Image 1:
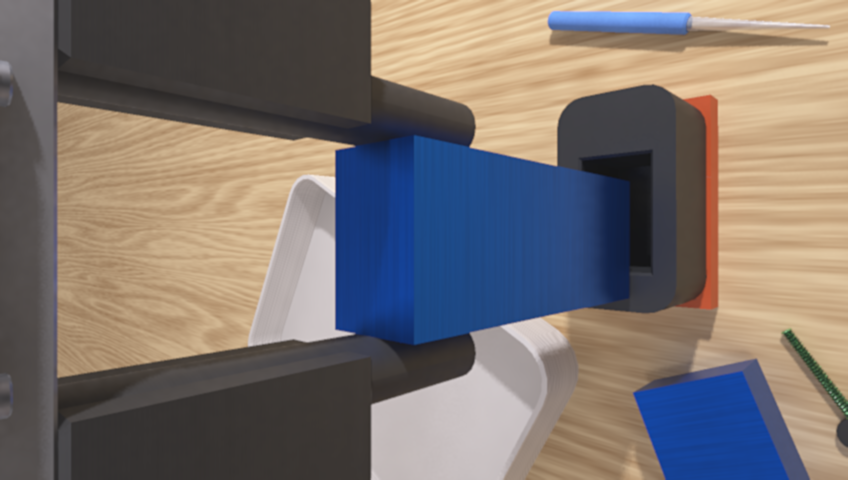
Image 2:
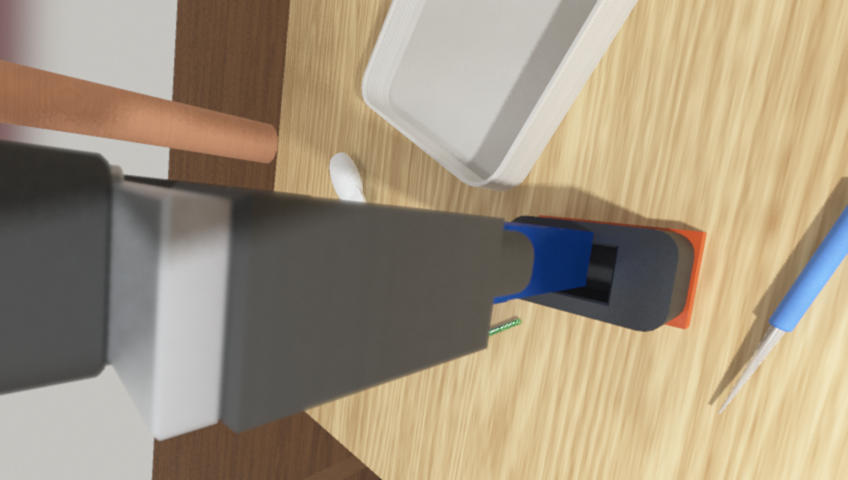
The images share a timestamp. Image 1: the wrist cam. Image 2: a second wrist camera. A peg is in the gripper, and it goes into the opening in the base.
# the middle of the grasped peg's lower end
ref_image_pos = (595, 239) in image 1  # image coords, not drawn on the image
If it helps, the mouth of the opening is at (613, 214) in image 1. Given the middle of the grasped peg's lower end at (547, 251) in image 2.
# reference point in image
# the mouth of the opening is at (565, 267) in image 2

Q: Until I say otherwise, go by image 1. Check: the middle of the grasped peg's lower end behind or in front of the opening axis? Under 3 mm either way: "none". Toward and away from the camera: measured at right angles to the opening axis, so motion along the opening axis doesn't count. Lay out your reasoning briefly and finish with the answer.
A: Image 1: tip at (595, 239), opening at (613, 214)
Image 2: tip at (547, 251), opening at (565, 267)
Let g be the gap along the axis, d the offset away from image 1's camera, and s the offset downward in image 1
s ≈ 9.4 mm
In image 1 it looks 5.3 mm out along the axis: 0.38 g + 0.92 d - 0.06 s = 5.3
In image 2 it looks 7.6 mm out along the axis: 0.39 g - 0.27 d + 0.88 s = 7.6
Solving: g = 2.1 mm, d = 5.5 mm
Answer: behind
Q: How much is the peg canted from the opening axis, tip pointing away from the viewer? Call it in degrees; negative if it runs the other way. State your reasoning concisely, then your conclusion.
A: Tip at (595, 239)
50 mm back along its center line: (521, 239)
If it were straight, that would be at (521, 241)
The difference has a component of 0.0 px toward the viewer
At about 2.97 px/mm, that's 0.0 / 2.97 = 0.0 mm
Its rear end leans asin(0.0 / 50) = 0° that way
Answer: 0
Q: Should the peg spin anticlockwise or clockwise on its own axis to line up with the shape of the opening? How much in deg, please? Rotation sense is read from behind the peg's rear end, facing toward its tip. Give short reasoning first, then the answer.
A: Across its tip, its midline runs from (595, 295) to (595, 184)
Matched to the opening, that would run from (595, 295) to (595, 184)
So it's rolled about 0°
Answer: 0°
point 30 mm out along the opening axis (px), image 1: (574, 211)
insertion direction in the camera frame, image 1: [0.68, -0.01, 0.74]
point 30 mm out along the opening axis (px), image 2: (535, 269)
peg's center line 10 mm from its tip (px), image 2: (537, 252)
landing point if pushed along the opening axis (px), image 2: (549, 251)
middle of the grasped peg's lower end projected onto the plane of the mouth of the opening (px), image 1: (598, 239)
